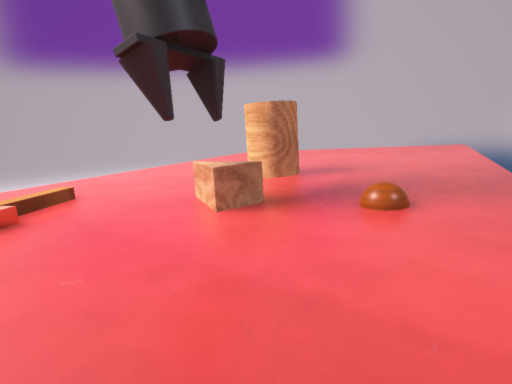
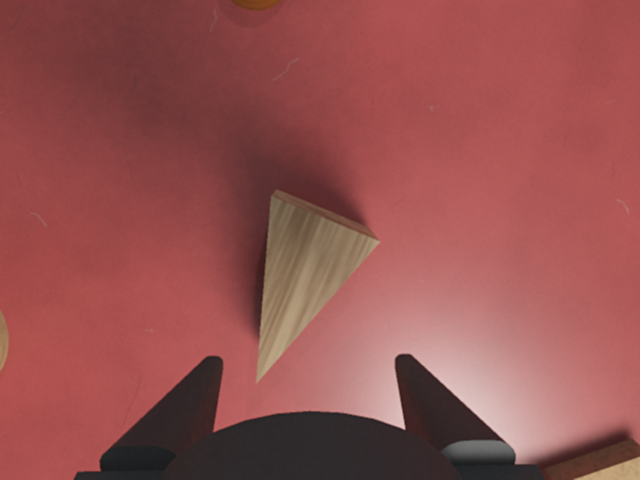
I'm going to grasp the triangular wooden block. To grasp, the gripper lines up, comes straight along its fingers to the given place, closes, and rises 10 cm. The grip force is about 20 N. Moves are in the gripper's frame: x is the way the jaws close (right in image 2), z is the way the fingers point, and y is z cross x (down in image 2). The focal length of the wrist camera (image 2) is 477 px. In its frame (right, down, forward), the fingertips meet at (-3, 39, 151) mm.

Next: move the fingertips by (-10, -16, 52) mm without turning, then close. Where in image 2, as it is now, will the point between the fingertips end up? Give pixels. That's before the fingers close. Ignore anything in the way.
(283, 244)

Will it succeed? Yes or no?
No
